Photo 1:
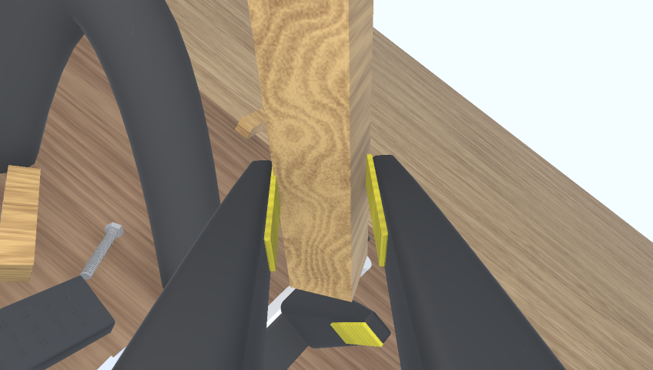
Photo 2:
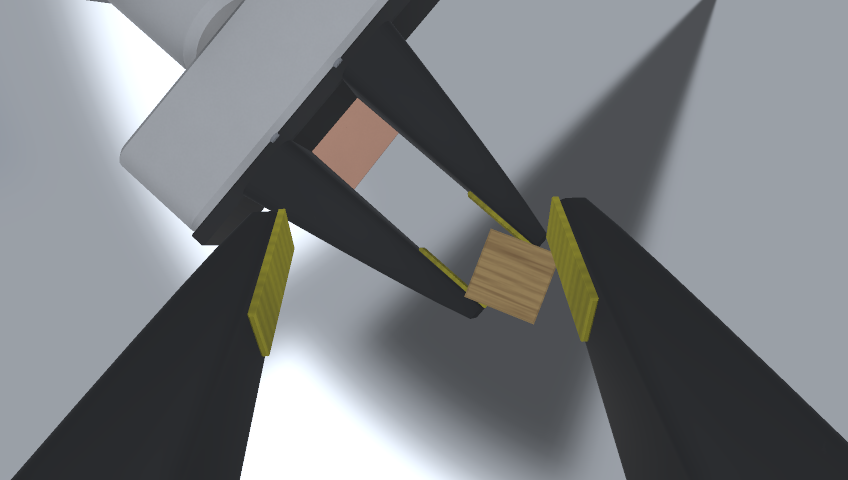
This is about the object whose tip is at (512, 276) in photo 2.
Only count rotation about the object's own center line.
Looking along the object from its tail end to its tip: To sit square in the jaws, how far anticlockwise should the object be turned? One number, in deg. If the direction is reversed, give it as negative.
20
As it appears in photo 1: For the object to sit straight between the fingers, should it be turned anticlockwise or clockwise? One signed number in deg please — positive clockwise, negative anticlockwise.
-20
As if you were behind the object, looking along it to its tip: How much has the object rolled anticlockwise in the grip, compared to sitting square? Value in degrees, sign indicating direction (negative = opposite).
-20
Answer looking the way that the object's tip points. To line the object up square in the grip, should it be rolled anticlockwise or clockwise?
anticlockwise
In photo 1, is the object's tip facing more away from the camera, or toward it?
away
